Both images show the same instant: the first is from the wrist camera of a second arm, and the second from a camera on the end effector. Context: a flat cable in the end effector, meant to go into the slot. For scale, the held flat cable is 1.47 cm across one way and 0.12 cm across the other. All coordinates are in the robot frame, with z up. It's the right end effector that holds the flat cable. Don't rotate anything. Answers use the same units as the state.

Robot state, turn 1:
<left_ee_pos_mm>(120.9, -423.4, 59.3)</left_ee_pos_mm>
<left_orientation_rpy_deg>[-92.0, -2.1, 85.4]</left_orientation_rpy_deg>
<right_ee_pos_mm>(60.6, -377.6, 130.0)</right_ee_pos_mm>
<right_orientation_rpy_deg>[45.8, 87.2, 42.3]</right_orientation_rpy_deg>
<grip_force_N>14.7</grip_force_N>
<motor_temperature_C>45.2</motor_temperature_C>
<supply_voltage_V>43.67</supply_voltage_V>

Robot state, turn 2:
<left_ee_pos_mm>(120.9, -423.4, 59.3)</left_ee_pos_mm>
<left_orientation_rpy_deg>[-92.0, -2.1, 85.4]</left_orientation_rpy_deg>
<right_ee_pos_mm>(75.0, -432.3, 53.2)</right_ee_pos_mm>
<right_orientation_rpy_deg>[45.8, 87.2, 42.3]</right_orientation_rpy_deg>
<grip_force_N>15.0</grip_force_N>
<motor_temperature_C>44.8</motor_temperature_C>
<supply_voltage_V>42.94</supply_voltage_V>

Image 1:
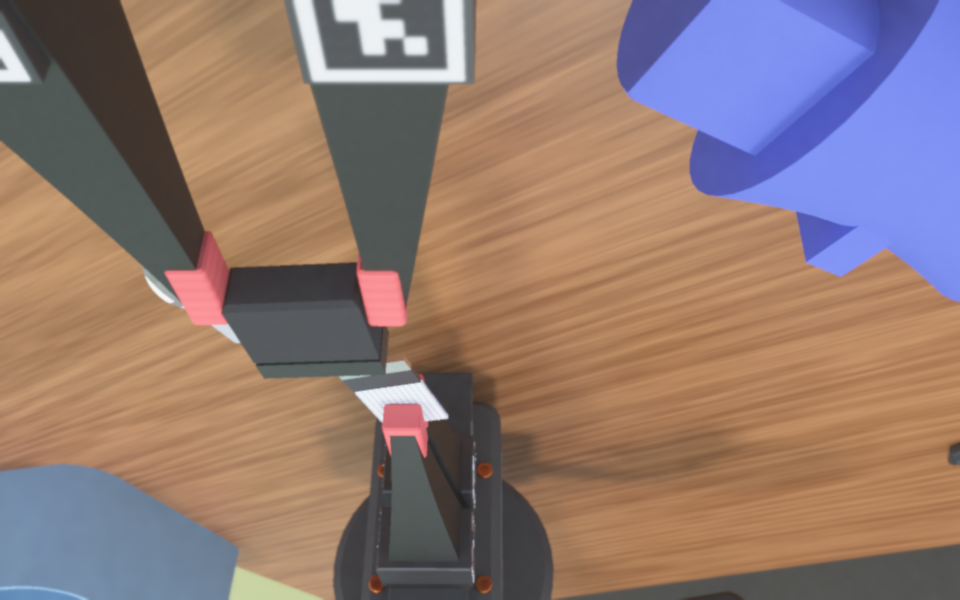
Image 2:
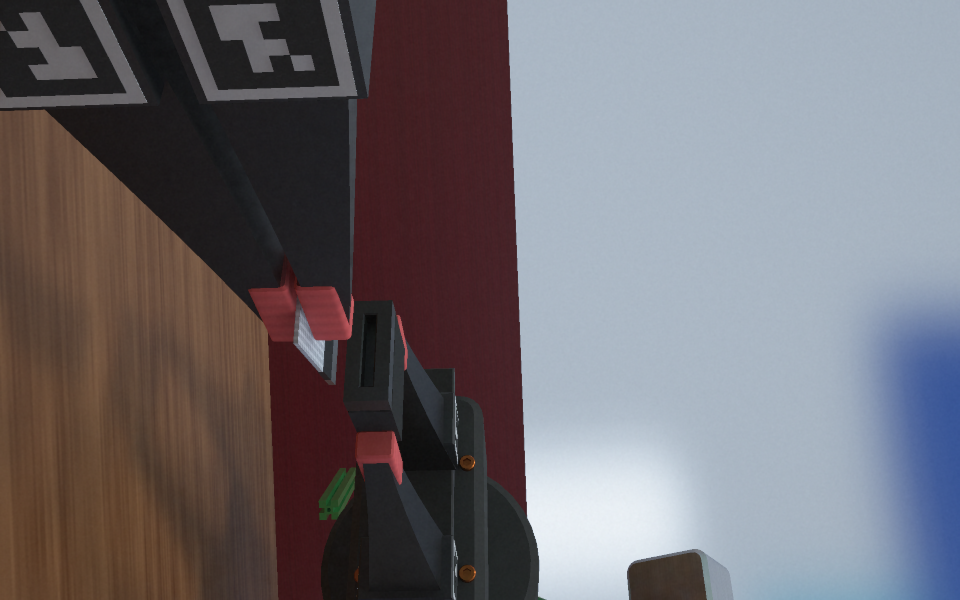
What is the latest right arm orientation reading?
[45.8, 87.2, 42.3]
